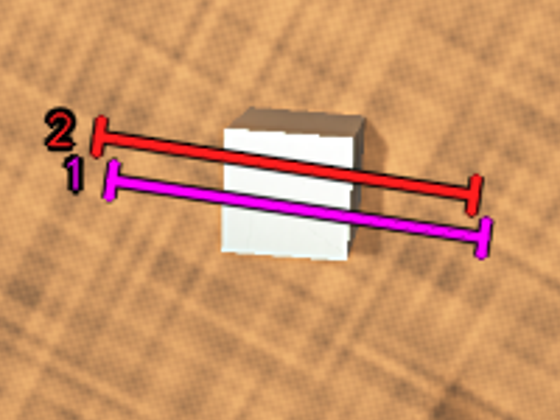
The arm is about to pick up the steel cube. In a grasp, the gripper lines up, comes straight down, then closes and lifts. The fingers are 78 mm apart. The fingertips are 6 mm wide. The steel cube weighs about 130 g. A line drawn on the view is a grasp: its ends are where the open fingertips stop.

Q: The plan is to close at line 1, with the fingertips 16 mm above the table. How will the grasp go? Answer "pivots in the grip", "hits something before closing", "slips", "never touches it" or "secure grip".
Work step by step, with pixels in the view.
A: Open fingertips: (111, 180) and (483, 238)
Way in: clear.
The fingers overlap it by 9 mm from their tips.
Width at the pads: 25 mm
Once gripped, the pads press on it about 5° from head-on.
Weight: about 130 g
Center of mass: (296, 180), 5 mm horizontally from the middle of where it's gripped
The pads can hold that.
Answer: secure grip
